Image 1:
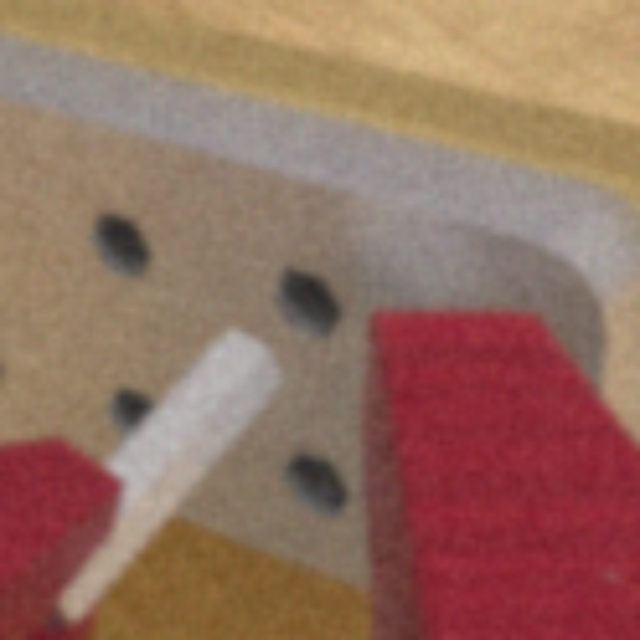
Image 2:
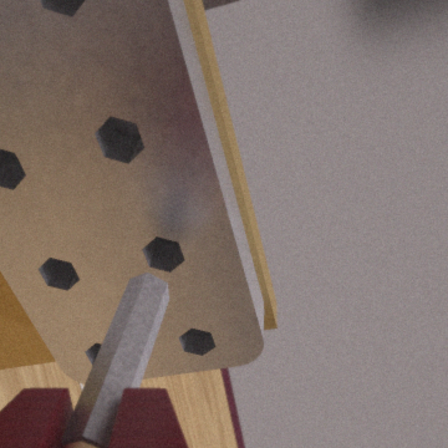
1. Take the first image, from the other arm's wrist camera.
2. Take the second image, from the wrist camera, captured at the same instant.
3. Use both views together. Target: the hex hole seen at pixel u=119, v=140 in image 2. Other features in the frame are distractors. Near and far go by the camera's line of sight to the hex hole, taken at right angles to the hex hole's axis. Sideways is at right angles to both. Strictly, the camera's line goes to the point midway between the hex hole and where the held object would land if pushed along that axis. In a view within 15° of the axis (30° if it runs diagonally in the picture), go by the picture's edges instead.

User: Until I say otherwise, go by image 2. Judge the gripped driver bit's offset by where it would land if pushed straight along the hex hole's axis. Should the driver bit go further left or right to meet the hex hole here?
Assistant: left

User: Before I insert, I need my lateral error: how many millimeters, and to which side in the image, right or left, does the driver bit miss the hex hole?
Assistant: 13.9 mm, right

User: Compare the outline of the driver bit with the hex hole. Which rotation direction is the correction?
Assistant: Counterclockwise

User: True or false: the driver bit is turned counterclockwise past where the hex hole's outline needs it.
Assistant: False

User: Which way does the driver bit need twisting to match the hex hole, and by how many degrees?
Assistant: Counterclockwise, 15°

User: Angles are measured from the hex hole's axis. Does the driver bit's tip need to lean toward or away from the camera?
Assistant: It needs to lean away from the camera.

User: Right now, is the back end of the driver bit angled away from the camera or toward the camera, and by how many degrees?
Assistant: Away from the camera, 6 degrees

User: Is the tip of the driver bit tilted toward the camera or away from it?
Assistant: toward

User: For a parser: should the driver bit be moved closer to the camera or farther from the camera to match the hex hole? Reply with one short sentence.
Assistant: It should be moved closer to the camera.

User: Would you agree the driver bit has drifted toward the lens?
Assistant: No

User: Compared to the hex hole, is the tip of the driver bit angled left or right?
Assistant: Right.

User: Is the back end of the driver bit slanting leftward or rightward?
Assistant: It slants leftward.
